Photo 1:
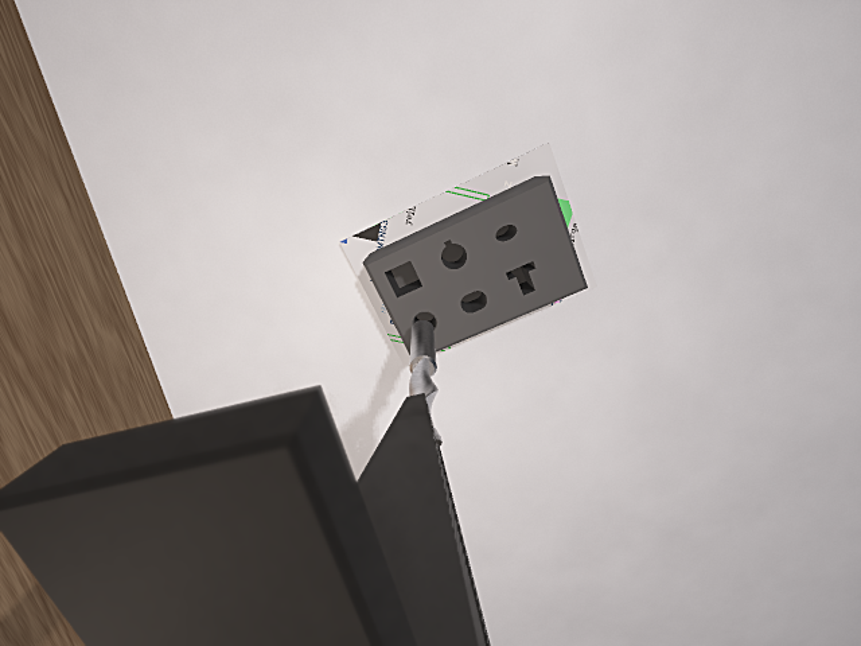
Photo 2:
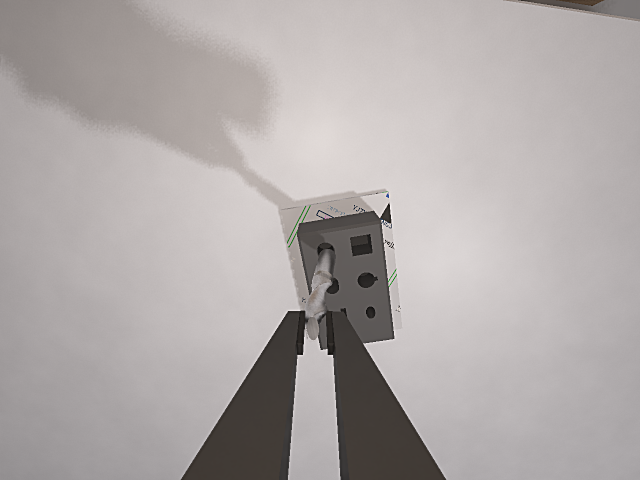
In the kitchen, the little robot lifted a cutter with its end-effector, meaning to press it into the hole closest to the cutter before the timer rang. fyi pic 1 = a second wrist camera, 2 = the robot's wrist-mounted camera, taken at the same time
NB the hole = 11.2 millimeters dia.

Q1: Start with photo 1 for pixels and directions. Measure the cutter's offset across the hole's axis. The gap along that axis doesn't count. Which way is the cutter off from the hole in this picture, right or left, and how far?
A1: Left, 1 mm
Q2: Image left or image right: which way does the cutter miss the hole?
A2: Image left
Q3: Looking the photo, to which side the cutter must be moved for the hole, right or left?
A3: Right
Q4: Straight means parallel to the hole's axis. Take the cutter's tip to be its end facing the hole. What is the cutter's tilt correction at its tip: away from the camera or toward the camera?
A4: The tip needs 6° away from the camera.
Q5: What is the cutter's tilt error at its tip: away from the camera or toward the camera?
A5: The tip is off by 6° toward the camera.
